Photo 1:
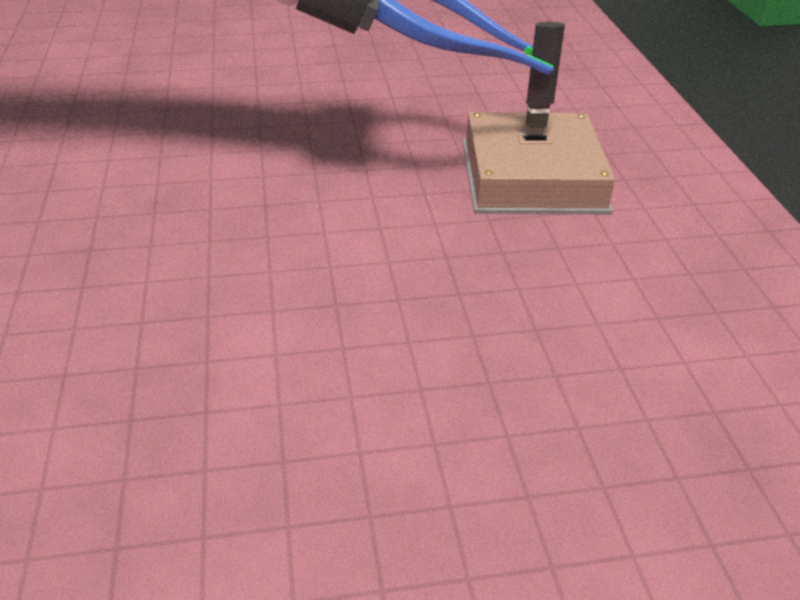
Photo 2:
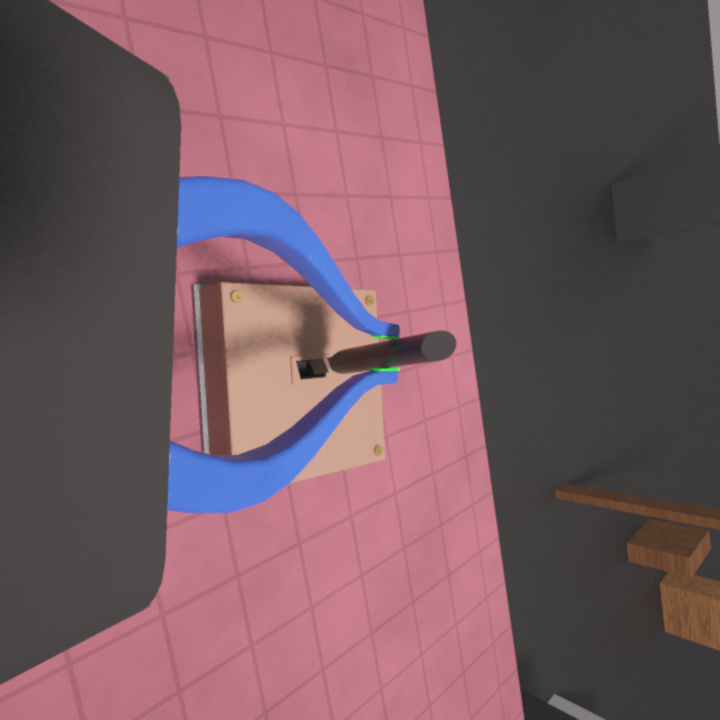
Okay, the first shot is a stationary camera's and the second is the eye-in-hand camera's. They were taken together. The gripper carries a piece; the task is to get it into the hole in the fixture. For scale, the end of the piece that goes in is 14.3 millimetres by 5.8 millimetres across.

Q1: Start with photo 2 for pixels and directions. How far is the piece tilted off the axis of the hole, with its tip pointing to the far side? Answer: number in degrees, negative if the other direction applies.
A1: 0

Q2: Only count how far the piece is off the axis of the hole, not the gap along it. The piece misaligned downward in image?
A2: No

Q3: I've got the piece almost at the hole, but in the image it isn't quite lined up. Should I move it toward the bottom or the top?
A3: bottom

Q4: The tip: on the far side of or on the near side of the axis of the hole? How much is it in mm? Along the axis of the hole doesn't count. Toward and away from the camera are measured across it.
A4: 0 mm

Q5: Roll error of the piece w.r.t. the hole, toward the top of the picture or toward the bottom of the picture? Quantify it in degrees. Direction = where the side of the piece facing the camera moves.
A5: down, 8°

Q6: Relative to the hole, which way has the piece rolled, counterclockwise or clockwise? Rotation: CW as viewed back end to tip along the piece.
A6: counterclockwise

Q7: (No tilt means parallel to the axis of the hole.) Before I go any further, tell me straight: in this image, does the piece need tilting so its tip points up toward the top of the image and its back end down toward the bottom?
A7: Yes

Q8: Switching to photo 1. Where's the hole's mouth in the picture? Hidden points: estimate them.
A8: (535, 137)

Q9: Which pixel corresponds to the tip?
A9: (537, 126)

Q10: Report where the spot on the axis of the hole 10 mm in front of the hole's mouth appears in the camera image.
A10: (537, 123)

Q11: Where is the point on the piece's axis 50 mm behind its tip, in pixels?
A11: (547, 48)

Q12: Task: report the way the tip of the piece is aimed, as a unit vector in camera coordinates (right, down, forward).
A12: [-0.02, 0.81, 0.58]

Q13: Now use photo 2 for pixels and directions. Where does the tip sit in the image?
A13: (323, 365)

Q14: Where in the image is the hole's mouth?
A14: (312, 369)

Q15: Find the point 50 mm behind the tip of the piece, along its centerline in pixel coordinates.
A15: (407, 350)

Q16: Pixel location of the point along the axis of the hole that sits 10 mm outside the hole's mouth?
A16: (326, 368)

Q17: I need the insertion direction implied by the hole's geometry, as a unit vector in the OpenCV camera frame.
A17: [-0.65, 0.03, 0.76]

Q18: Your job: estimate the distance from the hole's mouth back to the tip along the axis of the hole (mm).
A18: 7 mm

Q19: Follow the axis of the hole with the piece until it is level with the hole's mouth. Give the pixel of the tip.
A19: (313, 365)

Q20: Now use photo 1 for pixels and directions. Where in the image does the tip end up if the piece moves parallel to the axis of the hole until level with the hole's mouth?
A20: (535, 136)
